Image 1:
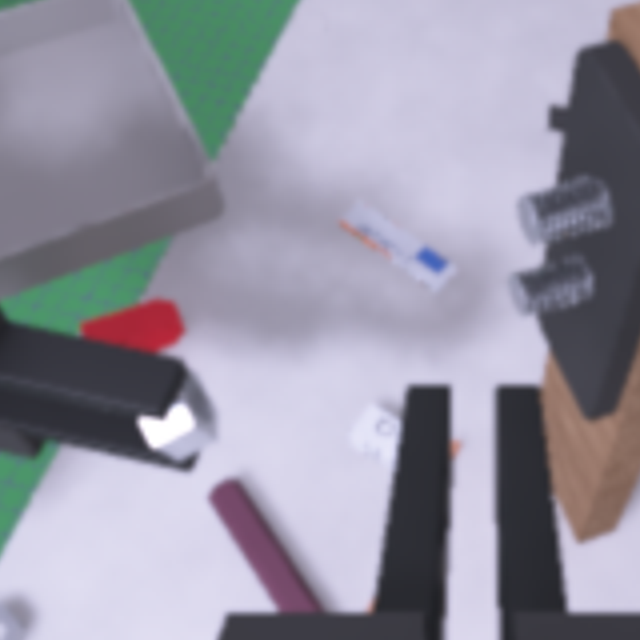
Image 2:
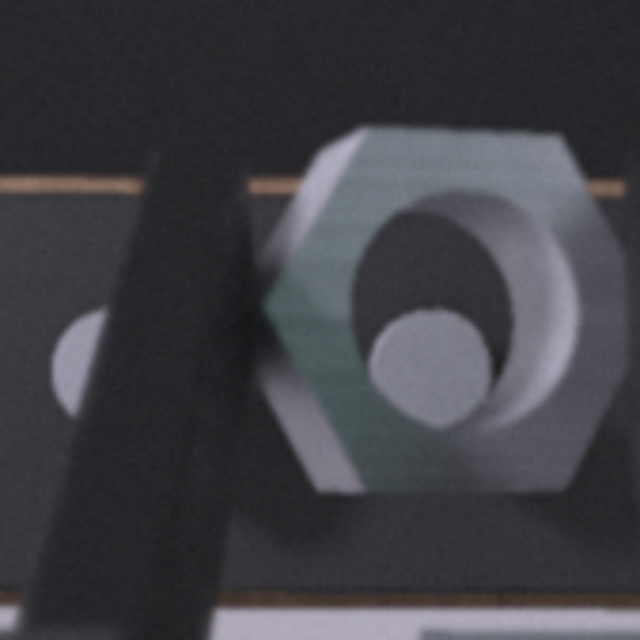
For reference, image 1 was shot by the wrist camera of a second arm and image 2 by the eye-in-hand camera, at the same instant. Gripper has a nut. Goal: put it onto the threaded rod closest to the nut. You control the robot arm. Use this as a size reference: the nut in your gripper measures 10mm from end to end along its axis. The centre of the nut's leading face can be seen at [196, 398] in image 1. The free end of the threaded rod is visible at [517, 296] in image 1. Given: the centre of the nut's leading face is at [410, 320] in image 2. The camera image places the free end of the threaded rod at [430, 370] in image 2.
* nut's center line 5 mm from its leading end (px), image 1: [176, 407]
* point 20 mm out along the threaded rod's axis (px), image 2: [429, 366]
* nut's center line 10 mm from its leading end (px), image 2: [464, 309]
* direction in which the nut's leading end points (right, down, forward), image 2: [-0.31, 0.20, 0.93]
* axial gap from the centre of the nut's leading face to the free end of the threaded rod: 80.4 mm
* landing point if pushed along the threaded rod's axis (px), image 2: [422, 356]
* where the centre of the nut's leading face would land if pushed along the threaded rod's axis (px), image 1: [519, 298]
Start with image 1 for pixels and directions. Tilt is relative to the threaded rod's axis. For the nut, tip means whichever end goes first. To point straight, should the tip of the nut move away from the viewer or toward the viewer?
away
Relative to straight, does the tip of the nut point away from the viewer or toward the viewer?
toward
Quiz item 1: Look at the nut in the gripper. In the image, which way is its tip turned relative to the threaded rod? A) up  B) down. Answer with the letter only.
A
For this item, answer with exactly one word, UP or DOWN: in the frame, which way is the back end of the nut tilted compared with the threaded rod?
DOWN
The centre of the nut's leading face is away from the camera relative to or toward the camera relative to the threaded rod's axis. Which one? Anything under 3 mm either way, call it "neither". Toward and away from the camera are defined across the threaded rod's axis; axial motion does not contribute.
neither
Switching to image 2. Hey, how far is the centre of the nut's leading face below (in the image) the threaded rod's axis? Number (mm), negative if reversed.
-1.4
